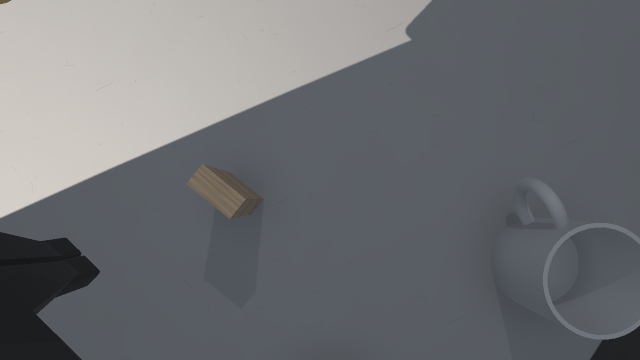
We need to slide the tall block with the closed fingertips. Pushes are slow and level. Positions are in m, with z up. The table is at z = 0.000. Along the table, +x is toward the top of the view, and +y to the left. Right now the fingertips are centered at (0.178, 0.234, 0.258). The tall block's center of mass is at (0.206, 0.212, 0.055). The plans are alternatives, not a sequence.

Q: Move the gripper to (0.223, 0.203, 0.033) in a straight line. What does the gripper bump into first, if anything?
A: The tall block

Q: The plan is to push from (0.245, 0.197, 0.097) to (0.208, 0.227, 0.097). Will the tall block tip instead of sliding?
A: Yes
